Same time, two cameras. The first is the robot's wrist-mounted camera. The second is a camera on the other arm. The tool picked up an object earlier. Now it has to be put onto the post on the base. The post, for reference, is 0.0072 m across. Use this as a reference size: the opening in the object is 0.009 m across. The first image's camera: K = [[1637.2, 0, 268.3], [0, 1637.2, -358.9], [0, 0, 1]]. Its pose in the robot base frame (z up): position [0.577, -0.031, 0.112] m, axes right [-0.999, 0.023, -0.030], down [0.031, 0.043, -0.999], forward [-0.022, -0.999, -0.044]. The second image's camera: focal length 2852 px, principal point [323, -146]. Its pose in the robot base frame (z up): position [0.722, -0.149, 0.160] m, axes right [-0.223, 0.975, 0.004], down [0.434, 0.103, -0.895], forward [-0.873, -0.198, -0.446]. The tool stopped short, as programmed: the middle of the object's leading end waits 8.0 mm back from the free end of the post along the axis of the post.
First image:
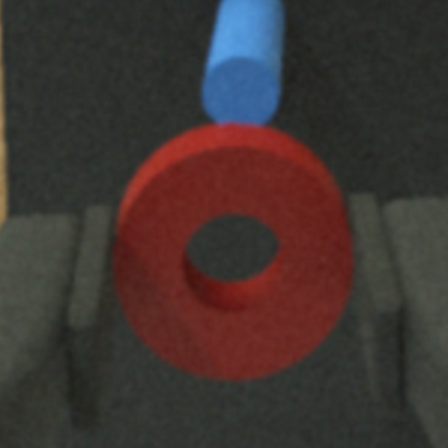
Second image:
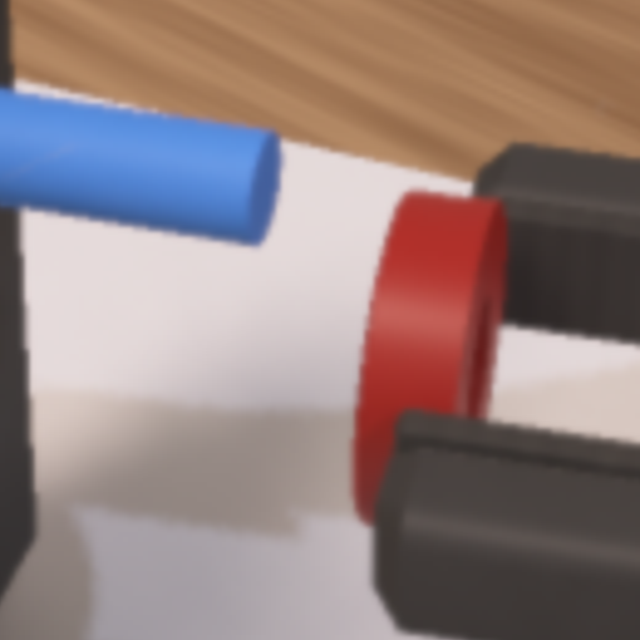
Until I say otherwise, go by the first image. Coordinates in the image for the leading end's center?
[232, 234]

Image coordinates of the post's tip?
[240, 93]

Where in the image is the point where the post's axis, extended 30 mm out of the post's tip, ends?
[222, 218]

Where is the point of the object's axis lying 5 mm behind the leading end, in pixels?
[233, 258]

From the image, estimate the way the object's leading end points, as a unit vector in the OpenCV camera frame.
[-0.04, -0.06, 1.00]

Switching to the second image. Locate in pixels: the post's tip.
[265, 189]

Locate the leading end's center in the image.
[385, 355]

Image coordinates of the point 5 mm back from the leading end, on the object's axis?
[464, 366]

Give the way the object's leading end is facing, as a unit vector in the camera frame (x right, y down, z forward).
[-0.98, -0.11, 0.18]

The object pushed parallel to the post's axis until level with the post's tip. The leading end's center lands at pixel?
[263, 334]

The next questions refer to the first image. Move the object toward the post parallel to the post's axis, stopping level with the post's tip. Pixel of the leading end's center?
[236, 200]

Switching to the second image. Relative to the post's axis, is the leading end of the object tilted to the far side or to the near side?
Near side

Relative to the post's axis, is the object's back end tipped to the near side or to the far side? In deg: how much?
Far side, 4 degrees

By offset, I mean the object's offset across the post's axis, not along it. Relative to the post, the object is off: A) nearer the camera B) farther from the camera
B

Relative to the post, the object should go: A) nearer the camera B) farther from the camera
A

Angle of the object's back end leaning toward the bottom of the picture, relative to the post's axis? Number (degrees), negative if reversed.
-1
